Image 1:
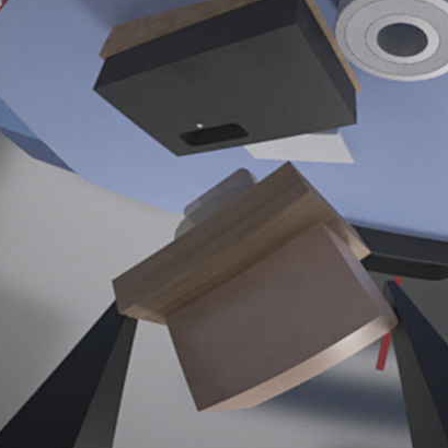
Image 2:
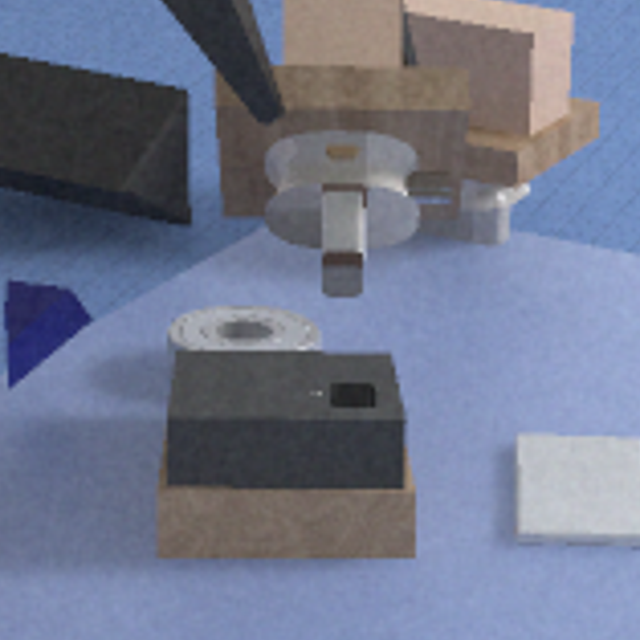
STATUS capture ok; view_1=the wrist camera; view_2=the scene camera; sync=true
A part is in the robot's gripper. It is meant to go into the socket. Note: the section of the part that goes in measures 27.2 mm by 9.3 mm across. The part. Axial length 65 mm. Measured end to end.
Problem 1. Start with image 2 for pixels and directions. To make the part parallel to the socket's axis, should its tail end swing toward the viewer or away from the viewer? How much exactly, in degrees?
32° toward

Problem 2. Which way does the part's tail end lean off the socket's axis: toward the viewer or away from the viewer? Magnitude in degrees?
32° away

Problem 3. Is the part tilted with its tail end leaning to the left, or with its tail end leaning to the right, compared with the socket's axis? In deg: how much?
1° left

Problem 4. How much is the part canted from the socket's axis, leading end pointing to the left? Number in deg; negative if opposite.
-1

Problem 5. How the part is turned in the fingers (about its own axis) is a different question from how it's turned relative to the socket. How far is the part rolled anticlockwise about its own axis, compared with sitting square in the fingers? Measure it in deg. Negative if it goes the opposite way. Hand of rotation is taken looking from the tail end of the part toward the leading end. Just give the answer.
30

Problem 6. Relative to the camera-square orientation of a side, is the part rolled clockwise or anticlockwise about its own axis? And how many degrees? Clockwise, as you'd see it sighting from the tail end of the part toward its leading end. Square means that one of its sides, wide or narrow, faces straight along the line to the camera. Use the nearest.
1° anticlockwise

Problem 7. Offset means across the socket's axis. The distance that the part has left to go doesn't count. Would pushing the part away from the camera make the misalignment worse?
Yes

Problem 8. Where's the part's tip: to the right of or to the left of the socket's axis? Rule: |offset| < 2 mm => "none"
Left

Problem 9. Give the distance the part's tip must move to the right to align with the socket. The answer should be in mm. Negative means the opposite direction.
2.5

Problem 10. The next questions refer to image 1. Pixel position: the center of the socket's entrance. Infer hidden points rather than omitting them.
(212, 135)

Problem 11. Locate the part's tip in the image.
(218, 193)

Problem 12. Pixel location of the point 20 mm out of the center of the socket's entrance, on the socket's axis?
(203, 183)

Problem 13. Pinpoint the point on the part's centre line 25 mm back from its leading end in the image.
(245, 253)

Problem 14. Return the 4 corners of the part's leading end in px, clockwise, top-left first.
(181, 209), (242, 165), (255, 177), (196, 218)

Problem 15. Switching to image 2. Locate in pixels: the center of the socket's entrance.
(353, 395)

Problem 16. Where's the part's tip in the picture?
(342, 274)

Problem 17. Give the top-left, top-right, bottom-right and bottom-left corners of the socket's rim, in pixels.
(328, 383), (374, 383), (379, 408), (330, 408)

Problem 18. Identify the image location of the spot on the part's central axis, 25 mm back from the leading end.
(342, 172)

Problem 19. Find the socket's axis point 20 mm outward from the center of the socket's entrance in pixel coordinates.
(353, 307)

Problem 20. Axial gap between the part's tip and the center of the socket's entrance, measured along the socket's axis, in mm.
25.8 mm

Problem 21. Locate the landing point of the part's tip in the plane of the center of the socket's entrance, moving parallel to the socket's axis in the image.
(342, 387)

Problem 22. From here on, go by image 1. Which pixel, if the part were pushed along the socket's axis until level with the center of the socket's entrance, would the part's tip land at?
(228, 128)
